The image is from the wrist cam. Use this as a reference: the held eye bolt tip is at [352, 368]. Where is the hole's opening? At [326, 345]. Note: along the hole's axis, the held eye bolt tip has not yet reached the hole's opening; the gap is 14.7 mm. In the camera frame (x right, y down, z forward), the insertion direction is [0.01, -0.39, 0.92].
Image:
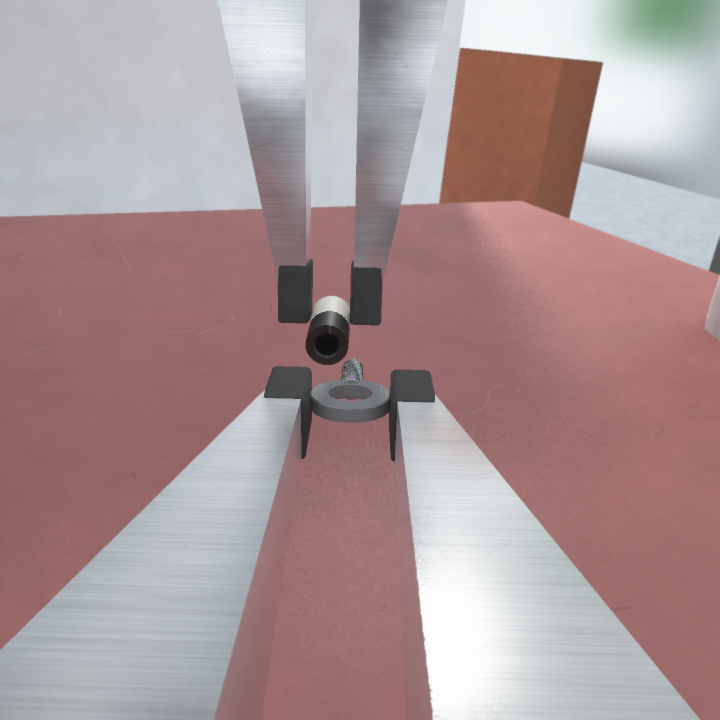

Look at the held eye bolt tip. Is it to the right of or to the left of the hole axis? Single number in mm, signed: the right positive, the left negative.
7
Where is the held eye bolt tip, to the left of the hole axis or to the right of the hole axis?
Right
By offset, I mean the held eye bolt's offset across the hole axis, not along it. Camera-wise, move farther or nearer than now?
Farther
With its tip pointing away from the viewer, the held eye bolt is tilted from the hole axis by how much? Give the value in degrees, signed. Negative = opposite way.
4
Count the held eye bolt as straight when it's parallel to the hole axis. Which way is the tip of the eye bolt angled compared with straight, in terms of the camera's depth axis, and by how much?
Away from the camera, 4°
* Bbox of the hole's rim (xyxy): [315, 334, 338, 356]
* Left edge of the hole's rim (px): [315, 344]
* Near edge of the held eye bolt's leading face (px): [353, 358]
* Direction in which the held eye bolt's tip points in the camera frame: [0.01, -0.32, 0.95]
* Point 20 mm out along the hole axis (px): [321, 378]
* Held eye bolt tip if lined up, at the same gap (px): [323, 368]
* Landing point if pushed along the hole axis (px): [354, 344]
